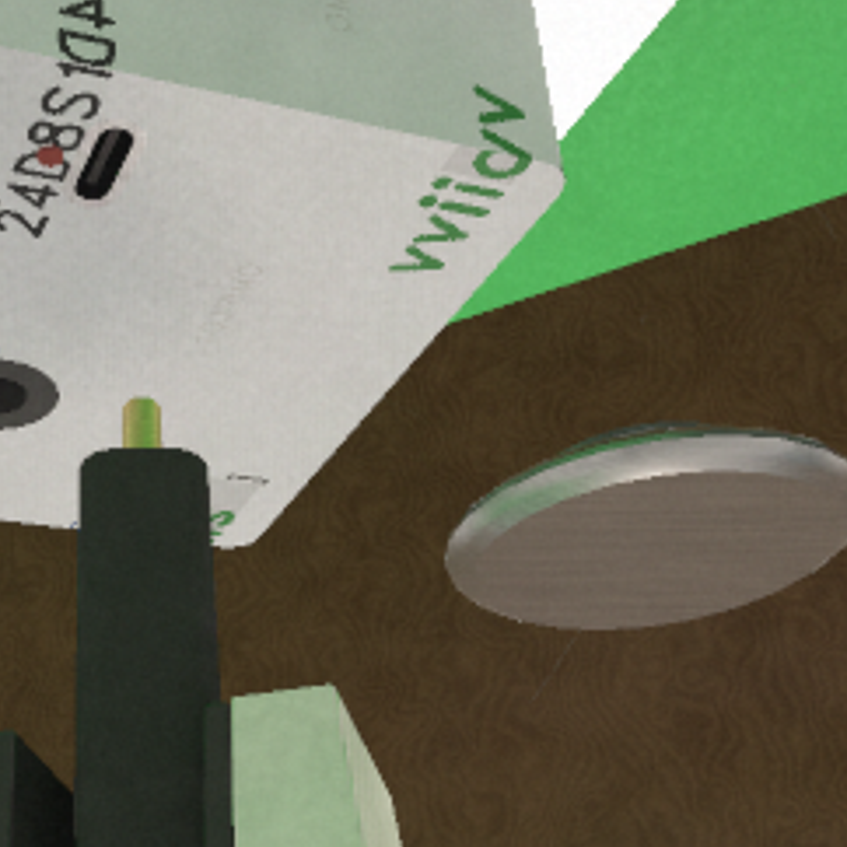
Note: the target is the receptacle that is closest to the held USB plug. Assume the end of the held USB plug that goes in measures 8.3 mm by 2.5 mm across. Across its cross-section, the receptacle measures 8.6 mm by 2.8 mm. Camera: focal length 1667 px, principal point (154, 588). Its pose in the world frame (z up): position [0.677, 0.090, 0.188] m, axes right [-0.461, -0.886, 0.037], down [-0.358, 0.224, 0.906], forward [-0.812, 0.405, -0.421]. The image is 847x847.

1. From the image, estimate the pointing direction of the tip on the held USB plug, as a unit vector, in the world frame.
[-0.24, 0.11, -0.96]
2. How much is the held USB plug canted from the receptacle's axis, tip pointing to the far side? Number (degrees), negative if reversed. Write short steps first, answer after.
If it were straight, the held USB plug would be seen about 60° from end-on
It's seen about 45° from end-on
Its rear end leans 60 - 45 = 15° to the near side, so its tip points to the far side
=> 15
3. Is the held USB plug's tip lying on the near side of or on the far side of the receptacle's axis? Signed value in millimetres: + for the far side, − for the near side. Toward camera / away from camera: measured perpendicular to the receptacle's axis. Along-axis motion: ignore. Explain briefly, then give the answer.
Tip at (141, 439), receptacle at (103, 164)
Gap along the axis ≈ 26.1 mm
Pushed straight in, it lands at (129, 131)
Its miss has a component of 32.7 px to the near side
Scale that way ≈ 8.88 px/mm
Offset = 32.7 / 8.88 = 3.7 mm
=> -3.7
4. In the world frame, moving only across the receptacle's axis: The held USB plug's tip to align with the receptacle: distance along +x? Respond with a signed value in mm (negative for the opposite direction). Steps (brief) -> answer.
Move right ≈ -2.0 mm, along [-0.46, -0.89, 0.00]
Move to the far side ≈ 3.7 mm, along [-0.89, 0.46, 0.00]
x: -2.0 × -0.46 + 3.7 × -0.89 = -2.4 mm
=> -2.4
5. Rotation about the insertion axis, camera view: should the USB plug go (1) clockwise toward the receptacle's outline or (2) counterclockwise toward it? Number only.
1
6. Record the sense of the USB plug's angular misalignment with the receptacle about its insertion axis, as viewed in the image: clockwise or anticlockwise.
anticlockwise
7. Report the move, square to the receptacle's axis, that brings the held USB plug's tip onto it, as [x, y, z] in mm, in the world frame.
[-2.4, 3.5, 0.0]
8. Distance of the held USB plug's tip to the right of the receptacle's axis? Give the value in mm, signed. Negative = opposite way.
2.0
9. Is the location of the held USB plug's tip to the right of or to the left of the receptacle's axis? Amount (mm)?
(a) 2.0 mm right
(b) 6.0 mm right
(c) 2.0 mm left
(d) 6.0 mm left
a
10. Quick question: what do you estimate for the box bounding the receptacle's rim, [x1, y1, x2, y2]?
[74, 127, 133, 199]
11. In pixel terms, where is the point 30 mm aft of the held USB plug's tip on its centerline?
(149, 823)
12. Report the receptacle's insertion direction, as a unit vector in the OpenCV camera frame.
[-0.04, -0.91, 0.42]
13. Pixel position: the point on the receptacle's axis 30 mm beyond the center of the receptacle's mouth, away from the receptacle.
(114, 518)
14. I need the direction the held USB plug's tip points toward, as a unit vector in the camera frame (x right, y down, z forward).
[-0.02, -0.76, 0.65]
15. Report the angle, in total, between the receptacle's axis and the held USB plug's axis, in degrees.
15 degrees
